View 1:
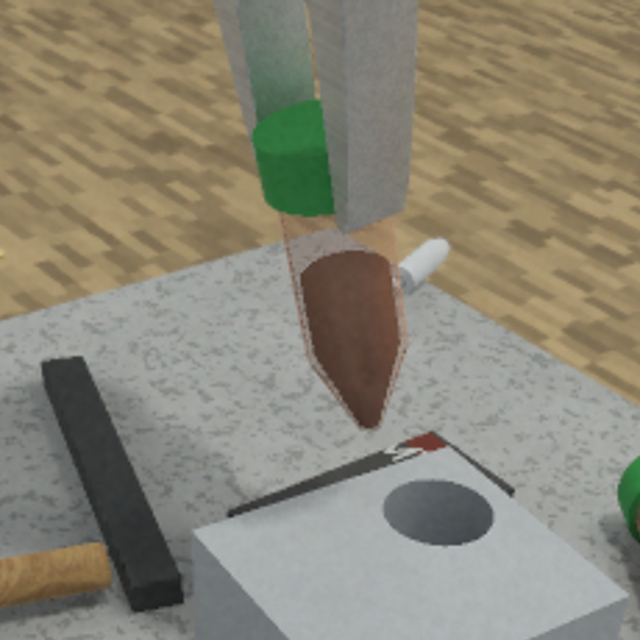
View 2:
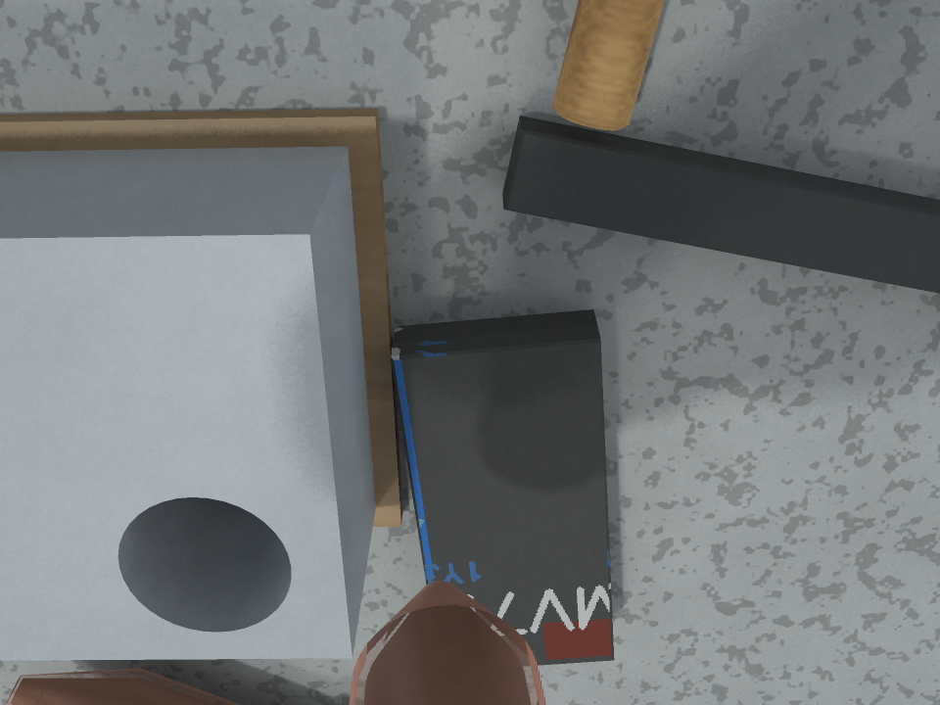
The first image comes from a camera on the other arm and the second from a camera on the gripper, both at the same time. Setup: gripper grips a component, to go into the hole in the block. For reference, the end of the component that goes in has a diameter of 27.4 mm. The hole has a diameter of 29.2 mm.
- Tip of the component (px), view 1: [369, 424]
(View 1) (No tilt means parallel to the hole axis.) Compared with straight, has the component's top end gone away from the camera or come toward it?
Toward
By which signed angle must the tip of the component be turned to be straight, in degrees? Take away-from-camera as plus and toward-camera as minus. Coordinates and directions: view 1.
-3.4°
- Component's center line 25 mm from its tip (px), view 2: [446, 690]
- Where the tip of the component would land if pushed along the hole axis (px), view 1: [369, 432]
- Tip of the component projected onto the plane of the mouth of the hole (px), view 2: [440, 588]
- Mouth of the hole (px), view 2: [205, 567]
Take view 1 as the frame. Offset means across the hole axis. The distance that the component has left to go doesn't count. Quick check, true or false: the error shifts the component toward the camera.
False
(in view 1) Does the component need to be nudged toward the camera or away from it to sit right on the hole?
Toward it
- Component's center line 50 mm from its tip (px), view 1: [342, 259]
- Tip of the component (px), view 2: [439, 598]
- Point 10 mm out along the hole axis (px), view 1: [442, 479]
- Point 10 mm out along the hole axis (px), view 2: [189, 608]
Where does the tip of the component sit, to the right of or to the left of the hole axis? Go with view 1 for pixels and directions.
Left
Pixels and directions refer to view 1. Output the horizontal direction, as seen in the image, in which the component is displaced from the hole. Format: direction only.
left
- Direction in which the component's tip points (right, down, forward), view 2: [-0.07, -0.29, 0.96]
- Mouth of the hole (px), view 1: [438, 511]
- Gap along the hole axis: 2.6 mm
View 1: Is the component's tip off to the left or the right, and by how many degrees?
The right, 11.5°
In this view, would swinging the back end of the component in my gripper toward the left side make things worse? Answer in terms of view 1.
Yes
